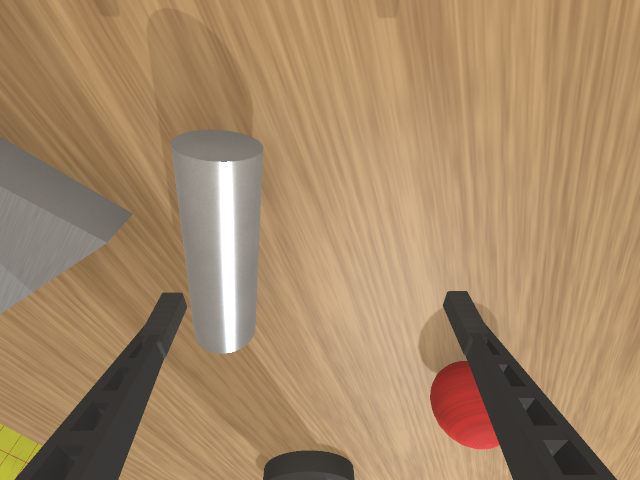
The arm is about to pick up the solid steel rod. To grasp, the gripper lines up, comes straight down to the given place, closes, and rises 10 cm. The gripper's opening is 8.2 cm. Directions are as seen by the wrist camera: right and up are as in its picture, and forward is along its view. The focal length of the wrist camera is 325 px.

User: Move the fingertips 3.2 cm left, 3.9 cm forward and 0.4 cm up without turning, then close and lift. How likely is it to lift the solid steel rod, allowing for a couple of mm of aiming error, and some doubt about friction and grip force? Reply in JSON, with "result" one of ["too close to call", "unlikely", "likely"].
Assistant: {"result": "unlikely"}

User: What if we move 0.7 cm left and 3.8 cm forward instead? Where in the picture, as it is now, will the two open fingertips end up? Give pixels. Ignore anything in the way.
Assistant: (206, 283) and (395, 282)

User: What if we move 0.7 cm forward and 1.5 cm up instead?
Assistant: (194, 250) and (436, 249)

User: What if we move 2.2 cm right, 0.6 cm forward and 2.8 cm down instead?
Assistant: (258, 381) and (503, 379)

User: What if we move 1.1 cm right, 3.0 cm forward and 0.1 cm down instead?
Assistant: (243, 288) and (442, 287)
